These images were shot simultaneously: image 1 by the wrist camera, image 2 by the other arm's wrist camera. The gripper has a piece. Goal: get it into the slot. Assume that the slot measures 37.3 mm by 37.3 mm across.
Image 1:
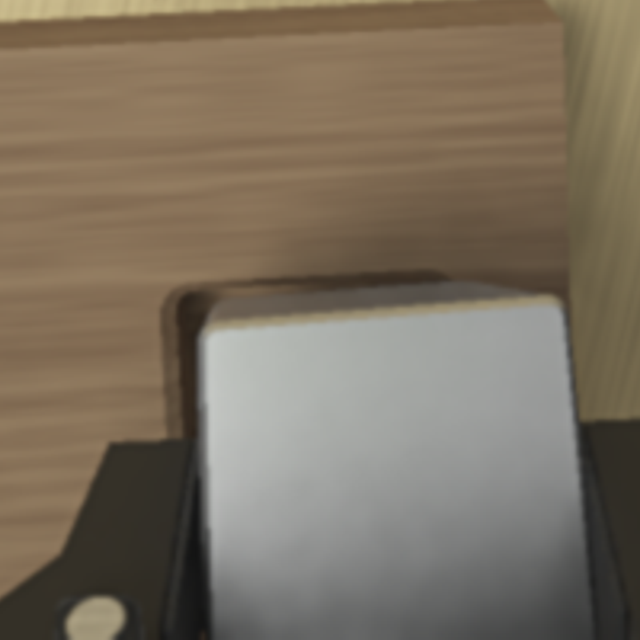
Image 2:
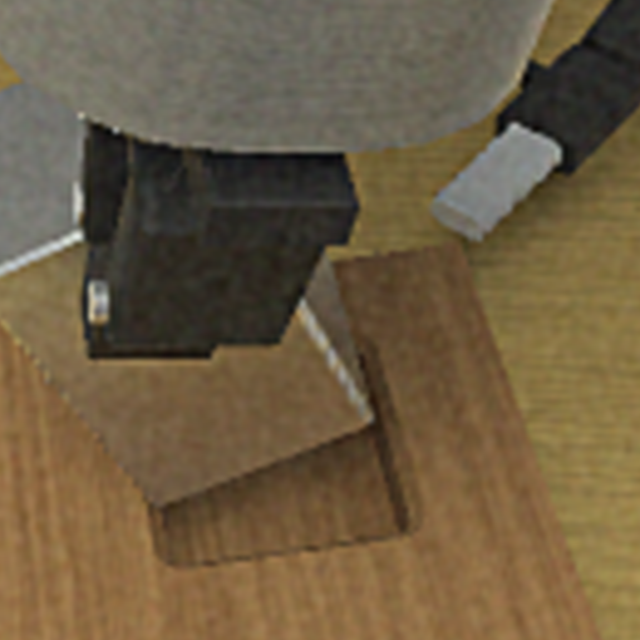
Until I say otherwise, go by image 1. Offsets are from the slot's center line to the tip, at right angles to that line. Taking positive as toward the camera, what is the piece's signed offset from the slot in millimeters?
+3 mm
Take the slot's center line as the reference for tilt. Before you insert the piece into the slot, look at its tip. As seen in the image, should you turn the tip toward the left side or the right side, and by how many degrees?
The right side, 3 degrees
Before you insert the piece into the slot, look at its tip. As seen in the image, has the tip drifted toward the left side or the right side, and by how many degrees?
The left side, 3 degrees
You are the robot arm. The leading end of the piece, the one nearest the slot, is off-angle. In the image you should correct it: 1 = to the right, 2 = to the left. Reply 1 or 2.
1
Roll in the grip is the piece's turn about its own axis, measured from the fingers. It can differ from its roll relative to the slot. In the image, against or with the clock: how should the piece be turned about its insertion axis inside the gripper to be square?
with the clock
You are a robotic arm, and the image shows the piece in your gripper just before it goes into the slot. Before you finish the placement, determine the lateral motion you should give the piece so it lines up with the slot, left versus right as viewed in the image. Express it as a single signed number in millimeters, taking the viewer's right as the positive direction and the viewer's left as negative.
-5 mm
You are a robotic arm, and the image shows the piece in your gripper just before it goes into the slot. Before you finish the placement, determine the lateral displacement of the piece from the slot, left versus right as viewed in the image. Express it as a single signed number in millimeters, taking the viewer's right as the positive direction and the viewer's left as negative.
+5 mm
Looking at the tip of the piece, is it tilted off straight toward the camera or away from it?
Away
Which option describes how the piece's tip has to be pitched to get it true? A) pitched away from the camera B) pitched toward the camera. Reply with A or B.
B
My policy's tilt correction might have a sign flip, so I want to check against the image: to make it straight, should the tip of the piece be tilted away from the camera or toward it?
The tip should be tilted toward the camera.
